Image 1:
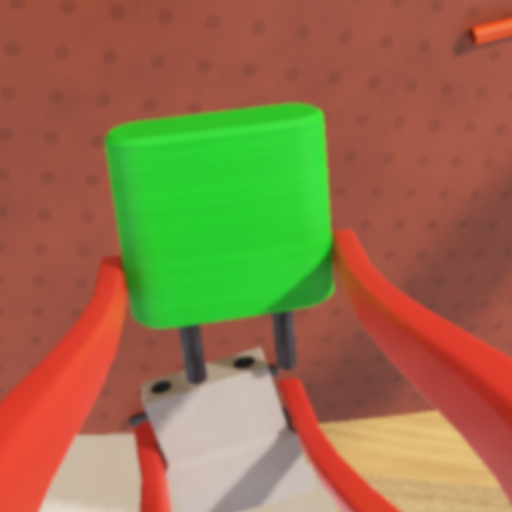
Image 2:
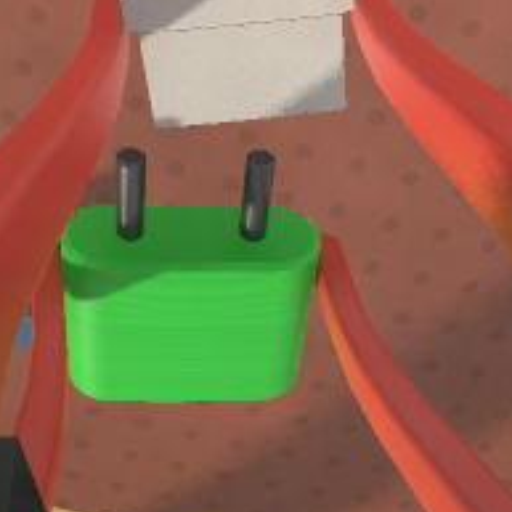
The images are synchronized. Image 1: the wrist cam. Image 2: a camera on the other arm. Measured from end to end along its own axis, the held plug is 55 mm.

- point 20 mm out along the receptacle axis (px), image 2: (259, 192)
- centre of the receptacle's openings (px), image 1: (202, 375)
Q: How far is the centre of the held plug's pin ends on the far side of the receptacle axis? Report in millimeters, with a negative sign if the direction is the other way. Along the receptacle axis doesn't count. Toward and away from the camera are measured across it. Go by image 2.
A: -7.9
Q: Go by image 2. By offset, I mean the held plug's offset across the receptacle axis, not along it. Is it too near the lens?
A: Yes
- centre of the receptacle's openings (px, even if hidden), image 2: (248, 101)
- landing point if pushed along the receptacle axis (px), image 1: (245, 383)
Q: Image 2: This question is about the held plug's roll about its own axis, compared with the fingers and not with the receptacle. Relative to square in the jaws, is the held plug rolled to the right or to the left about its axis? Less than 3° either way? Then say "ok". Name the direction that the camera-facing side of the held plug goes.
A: left
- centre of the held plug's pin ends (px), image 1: (242, 373)
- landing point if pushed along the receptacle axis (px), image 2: (194, 143)
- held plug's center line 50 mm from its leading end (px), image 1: (216, 147)
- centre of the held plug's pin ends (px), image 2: (196, 156)
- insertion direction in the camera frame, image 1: [0.23, 0.94, 0.24]
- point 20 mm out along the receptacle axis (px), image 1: (175, 299)
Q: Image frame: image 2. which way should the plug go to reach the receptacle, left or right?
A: right
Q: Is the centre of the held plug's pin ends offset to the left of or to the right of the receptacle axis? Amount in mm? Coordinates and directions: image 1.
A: right, 8.2 mm
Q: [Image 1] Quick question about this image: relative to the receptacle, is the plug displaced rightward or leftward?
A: It's displaced rightward.
